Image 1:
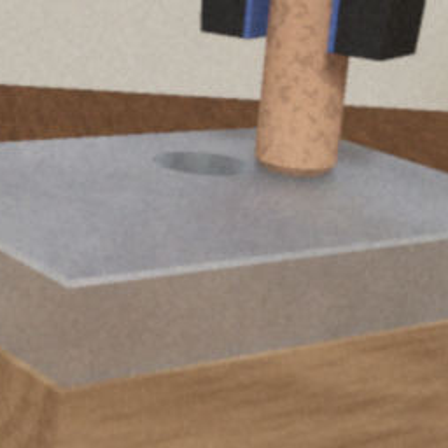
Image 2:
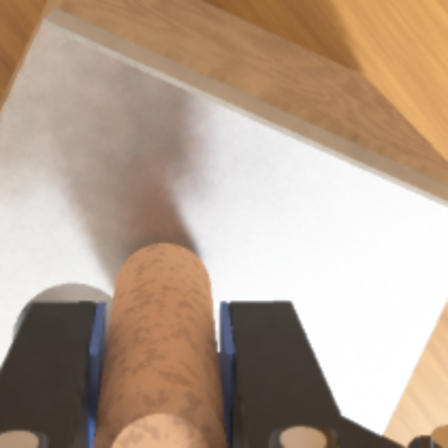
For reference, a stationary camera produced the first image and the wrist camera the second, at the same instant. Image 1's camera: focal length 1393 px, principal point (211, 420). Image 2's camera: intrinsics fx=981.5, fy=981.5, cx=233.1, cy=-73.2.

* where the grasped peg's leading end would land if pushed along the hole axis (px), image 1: (294, 170)
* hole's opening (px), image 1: (203, 163)
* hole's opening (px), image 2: (72, 341)
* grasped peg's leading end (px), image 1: (294, 169)
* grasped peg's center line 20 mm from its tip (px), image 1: (306, 62)
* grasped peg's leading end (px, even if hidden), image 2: (163, 285)
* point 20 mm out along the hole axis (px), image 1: (213, 55)
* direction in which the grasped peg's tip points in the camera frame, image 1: [-0.09, 0.92, 0.39]
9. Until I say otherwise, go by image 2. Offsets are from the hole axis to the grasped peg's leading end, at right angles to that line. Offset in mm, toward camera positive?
10.6 mm
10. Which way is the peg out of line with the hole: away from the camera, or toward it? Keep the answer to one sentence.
It is out of line toward the camera.
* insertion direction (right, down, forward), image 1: [-0.09, 0.92, 0.39]
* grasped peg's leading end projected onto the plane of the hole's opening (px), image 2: (163, 285)
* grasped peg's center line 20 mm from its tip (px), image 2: (162, 344)
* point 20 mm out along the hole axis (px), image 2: (57, 408)
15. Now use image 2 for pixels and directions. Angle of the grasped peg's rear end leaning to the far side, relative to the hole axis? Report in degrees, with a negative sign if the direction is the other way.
0
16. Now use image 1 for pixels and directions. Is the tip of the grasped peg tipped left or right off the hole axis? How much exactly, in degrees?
0°
